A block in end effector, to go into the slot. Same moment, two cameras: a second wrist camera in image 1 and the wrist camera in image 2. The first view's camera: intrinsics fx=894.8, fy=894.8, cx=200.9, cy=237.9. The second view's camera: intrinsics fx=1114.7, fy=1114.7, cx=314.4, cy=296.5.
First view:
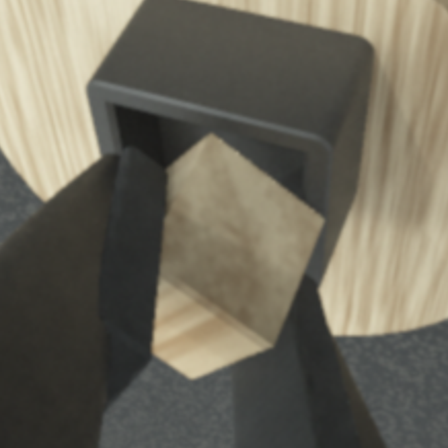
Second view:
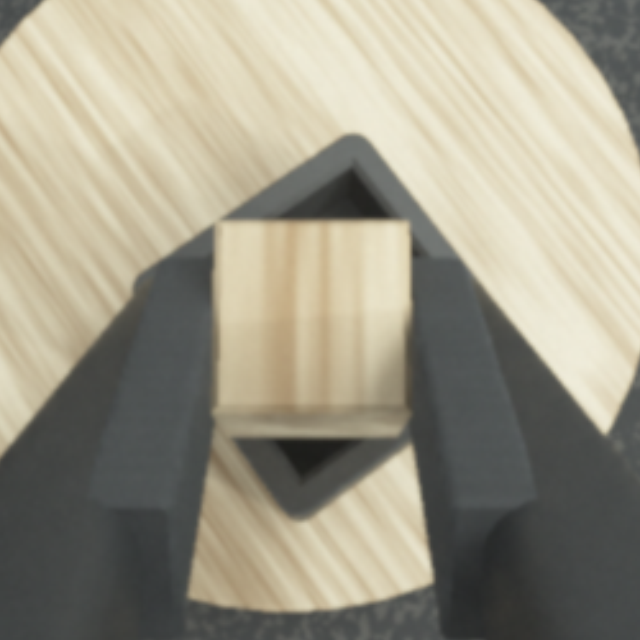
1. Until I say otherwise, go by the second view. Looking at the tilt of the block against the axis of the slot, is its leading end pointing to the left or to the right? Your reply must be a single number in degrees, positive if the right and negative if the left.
0

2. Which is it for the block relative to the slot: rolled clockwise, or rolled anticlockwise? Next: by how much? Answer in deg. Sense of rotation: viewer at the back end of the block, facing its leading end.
36° clockwise

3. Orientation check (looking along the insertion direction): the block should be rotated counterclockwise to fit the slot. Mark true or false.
True

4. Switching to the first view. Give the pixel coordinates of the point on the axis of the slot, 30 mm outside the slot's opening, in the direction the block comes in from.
[112, 386]

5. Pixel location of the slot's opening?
[208, 195]

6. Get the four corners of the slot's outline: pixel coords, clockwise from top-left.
[110, 105], [302, 155], [296, 275], [134, 227]

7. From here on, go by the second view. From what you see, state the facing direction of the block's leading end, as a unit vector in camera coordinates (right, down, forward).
[0.00, 0.23, 0.97]

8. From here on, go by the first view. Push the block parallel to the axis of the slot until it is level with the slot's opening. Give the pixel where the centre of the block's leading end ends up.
[236, 189]

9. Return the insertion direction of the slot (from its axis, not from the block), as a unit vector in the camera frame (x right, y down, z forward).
[0.37, -0.76, 0.54]

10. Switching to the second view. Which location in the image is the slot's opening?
[327, 315]

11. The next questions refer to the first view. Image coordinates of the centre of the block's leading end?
[232, 199]

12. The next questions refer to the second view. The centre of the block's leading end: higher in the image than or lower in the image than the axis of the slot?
lower

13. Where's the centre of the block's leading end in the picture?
[311, 354]

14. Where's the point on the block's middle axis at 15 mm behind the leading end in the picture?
[311, 325]

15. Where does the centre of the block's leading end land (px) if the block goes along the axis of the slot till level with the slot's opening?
[311, 357]

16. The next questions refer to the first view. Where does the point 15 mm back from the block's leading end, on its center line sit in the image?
[187, 292]

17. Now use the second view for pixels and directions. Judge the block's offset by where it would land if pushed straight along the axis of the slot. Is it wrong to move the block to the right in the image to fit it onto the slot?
No

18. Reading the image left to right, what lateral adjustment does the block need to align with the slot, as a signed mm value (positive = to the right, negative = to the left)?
+1.7 mm

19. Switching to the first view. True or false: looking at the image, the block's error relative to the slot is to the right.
True

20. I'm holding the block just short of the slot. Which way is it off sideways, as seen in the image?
Right.
